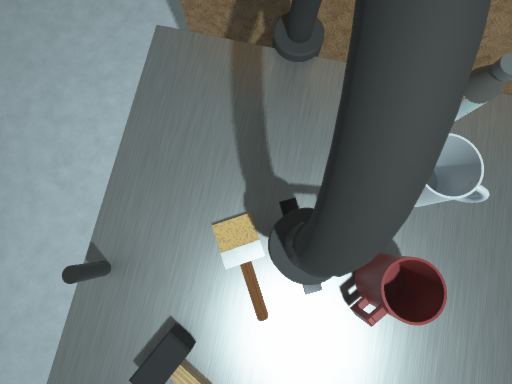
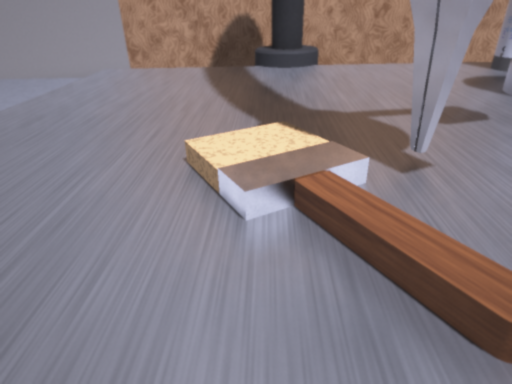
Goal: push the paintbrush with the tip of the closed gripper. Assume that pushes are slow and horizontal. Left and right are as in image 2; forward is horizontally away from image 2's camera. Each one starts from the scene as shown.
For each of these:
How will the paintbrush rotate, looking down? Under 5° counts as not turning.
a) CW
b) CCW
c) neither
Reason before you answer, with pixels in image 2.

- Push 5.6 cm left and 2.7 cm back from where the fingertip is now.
Center of mass: (298, 178)
Path: (418, 150) to (319, 174)
The line of the push goes through the center of mass.
That leaves almost no lever to turn it.
Answer: c

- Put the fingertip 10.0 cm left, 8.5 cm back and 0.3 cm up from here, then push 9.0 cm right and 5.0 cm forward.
Center of mass: (298, 178)
Path: (210, 247) to (428, 174)
Looking along the push, its line passes 3.0 cm right of the center of mass.
Pushing on the right turns it counterclockwise.
Answer: b

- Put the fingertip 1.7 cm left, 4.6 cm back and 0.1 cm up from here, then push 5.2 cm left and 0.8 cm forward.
Center of mass: (298, 178)
Path: (424, 190) to (295, 184)
Looking along the push, its line passes 0.7 cm left of the center of mass.
Pushing on the left turns it clockwise.
Answer: a

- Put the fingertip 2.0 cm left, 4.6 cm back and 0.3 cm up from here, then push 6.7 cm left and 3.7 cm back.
Center of mass: (298, 178)
Path: (415, 185) to (250, 242)
Looking along the push, its line passes 3.4 cm left of the center of mass.
Pushing on the left turns it clockwise.
Answer: a

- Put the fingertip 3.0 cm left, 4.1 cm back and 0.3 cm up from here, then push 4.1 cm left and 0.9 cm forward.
Center of mass: (298, 178)
Path: (386, 181) to (288, 174)
Looking along the push, its line passes 0.1 cm left of the center of mass.
That leaves almost no lever to turn it.
Answer: c

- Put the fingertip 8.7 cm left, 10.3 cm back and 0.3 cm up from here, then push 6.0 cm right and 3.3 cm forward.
Center of mass: (298, 178)
Path: (249, 289) to (421, 218)
Looking along the push, its line passes 5.2 cm right of the center of mass.
Pushing on the right turns it counterclockwise.
Answer: b

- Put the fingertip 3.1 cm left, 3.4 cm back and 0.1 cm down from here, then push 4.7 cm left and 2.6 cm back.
Center of mass: (298, 178)
Path: (379, 181) to (277, 214)
Looking along the push, its line passes 1.9 cm left of the center of mass.
Pushing on the left turns it clockwise.
Answer: a

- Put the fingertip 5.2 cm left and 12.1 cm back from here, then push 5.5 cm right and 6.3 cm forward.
Center of mass: (298, 178)
Path: (402, 350) to (486, 206)
Looking along the push, its line passes 6.9 cm right of the center of mass.
Pushing on the right turns it counterclockwise.
Answer: b
